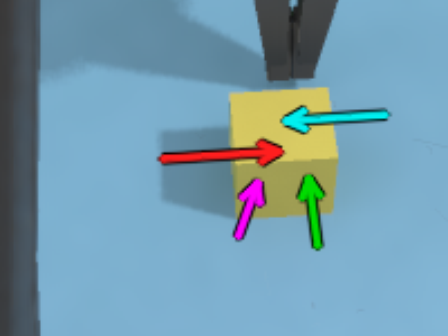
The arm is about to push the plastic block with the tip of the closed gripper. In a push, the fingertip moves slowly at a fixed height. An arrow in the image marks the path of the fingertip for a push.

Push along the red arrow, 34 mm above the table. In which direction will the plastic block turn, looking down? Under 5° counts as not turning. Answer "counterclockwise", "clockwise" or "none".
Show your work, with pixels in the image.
The push goes from (163, 158) to (278, 151).
In the image, it goes mostly right.
The center of mass is at (281, 154). Projected to the push's height, it's at (282, 132).
The push's line passes below the center of mass.
Pushing right, below the center of mass, turns it counterclockwise.
Answer: counterclockwise
